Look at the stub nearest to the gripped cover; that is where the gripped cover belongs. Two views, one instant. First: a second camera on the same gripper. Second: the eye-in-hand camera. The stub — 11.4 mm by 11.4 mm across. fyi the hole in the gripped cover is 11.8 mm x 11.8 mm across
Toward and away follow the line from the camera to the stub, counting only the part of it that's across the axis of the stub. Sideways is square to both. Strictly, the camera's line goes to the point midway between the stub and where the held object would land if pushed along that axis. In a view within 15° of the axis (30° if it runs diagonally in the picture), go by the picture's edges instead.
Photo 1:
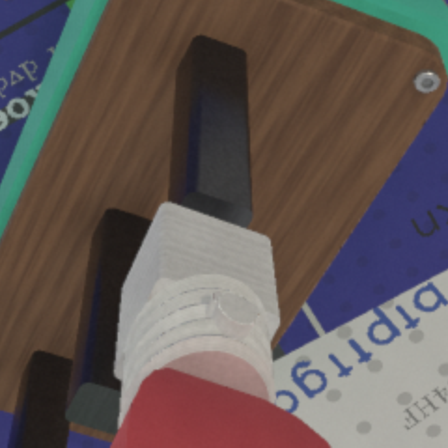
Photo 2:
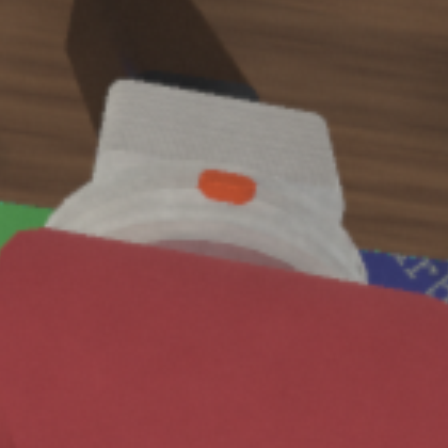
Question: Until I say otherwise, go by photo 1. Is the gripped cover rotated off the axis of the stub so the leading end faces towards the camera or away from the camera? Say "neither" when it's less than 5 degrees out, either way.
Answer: Away
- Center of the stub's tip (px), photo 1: (208, 225)
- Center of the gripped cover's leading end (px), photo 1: (195, 264)
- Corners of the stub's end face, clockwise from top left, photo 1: (189, 188), (257, 211), (227, 260), (161, 238)
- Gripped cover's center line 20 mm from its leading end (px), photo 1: (196, 361)
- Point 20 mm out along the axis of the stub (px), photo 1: (207, 329)
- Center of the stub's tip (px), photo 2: (186, 140)
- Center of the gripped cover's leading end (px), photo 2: (200, 198)
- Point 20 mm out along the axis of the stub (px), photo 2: (229, 224)
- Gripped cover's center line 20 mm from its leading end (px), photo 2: (200, 300)
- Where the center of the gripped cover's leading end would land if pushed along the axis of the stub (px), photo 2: (183, 162)
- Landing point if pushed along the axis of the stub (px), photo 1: (197, 222)

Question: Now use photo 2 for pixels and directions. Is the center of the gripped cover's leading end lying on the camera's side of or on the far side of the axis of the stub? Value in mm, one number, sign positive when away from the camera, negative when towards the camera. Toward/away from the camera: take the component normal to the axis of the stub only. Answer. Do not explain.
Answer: 1.7

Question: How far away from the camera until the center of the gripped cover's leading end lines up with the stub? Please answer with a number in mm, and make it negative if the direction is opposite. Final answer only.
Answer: -1.7
